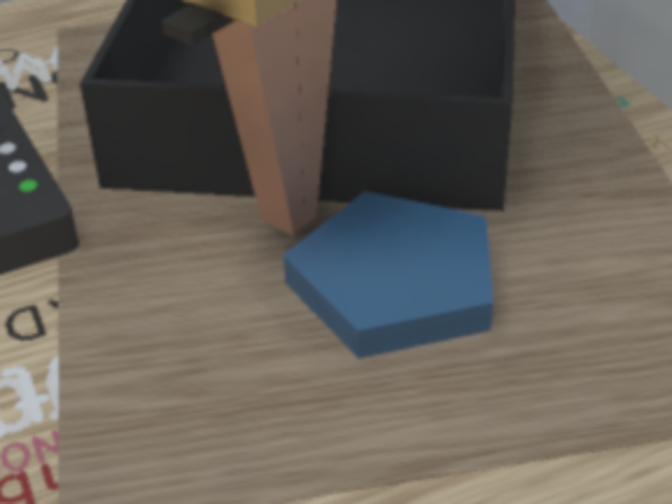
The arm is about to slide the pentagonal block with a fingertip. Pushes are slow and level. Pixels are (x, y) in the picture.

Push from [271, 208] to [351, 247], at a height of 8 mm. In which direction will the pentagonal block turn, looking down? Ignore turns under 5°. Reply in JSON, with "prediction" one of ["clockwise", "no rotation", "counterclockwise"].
{"prediction": "no rotation"}
